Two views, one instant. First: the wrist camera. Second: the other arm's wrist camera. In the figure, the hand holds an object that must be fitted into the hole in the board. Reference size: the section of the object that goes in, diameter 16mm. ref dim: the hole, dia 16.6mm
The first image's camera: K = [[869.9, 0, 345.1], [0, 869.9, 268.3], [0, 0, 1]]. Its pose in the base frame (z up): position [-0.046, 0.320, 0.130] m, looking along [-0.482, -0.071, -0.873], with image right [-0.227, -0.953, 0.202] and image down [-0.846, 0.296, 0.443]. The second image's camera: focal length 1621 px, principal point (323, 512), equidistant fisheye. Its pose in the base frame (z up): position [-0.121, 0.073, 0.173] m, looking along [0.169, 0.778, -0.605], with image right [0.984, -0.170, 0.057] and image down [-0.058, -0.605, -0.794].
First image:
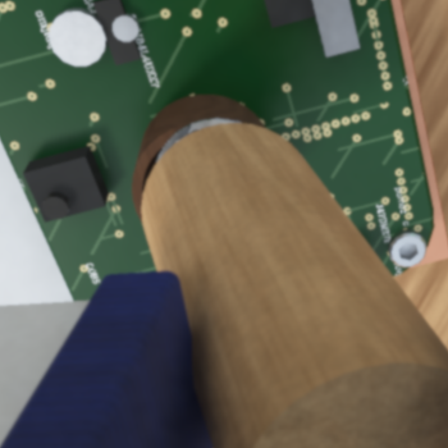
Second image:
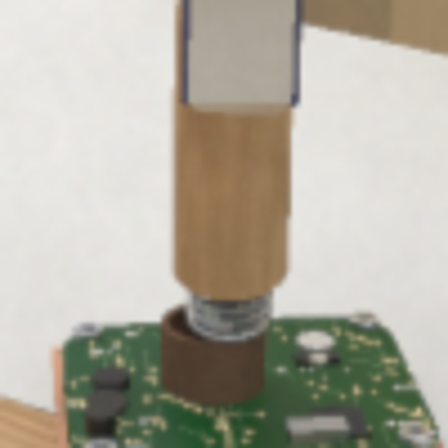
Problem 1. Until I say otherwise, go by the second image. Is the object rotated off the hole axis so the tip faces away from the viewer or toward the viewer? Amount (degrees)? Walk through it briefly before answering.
If it were straight, the object would be seen about 64° from end-on
It's seen about 53° from end-on
Its tail end leans 64 - 53 = 11° toward the viewer, so its tip points away from the viewer
So: 11 degrees away
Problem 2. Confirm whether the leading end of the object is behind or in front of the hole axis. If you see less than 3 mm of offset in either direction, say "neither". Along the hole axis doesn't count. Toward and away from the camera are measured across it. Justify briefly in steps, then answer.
The second image: tip at (229, 317), hole at (213, 321)
The first image: tip at (214, 175), hole at (206, 192)
Let g be the gap along the axis, d the offset away from the second image's camera, and s the offset to the right in the second image
s ≈ 2.9 mm
In the second image it looks 0.7 mm out along the axis: 0.9 g + 0.43 d = 0.7
In the first image it looks 0.9 mm across the axis (right is positive): -0.97 d - 0.23 s = 0.9
Solving: g = 1.5 mm, d = -1.6 mm
So: neither
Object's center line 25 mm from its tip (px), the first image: (256, 256)
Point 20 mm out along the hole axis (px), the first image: (202, 261)
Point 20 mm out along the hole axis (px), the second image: (214, 220)
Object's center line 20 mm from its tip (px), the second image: (230, 226)
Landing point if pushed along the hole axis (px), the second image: (229, 325)
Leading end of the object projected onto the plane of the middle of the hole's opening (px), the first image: (214, 170)
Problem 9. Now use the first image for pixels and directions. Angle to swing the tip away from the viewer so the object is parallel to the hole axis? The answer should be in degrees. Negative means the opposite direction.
-2
